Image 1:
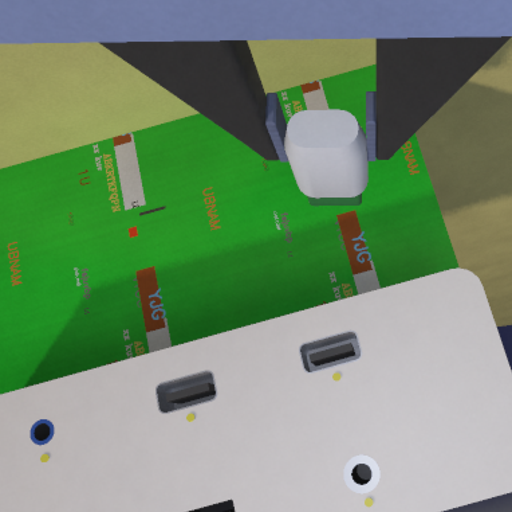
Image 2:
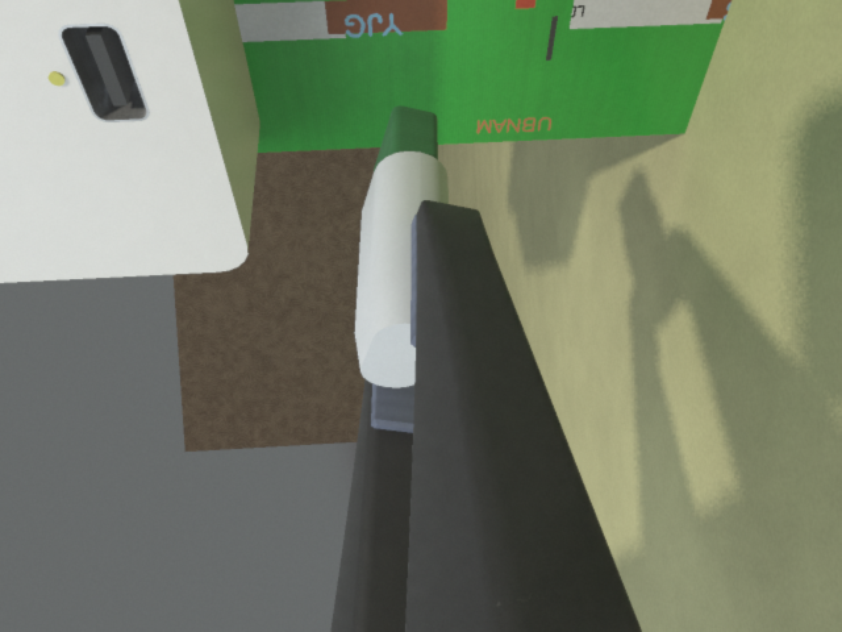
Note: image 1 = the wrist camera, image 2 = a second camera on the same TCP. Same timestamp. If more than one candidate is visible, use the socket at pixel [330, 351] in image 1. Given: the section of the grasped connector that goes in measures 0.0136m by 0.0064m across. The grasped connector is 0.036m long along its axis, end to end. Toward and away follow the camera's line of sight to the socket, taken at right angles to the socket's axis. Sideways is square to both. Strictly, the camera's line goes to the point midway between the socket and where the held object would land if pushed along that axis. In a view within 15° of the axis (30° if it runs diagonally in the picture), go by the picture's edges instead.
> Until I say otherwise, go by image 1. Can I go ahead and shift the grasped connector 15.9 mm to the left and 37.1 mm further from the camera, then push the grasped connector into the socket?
No. That move goes the wrong way. Swing the grasped connector's back end 4° further from the camera, pivoting on its leading end. Twist it 16° anticlockwise, as seen from its back end. Shift the grasped connector 15.9 mm to the left and 37.1 mm nearer to the camera. Then guide it straight in.
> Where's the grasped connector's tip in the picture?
[335, 194]
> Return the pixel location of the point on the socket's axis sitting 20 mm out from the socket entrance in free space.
[319, 338]
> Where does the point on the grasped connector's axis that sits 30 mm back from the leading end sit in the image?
[325, 141]
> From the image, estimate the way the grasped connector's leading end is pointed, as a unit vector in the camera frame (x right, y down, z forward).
[0.03, 0.19, 0.98]
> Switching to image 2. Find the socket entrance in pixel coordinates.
[106, 75]
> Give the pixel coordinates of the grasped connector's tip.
[404, 144]
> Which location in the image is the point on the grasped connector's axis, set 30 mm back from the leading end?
[401, 316]
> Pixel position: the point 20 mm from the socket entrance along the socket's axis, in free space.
[74, 182]
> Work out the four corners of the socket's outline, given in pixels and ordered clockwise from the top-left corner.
[57, 27], [115, 25], [149, 118], [97, 120]
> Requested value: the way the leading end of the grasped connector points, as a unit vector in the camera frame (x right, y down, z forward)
[0.00, -0.82, 0.57]
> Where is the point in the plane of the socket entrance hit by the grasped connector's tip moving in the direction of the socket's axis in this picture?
[403, 132]
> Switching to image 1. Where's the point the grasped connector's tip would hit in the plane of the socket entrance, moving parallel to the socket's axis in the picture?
[336, 198]
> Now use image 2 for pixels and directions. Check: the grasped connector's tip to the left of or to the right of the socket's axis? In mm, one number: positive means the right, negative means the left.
40.3
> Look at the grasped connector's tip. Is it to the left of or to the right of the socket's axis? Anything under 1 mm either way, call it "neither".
right
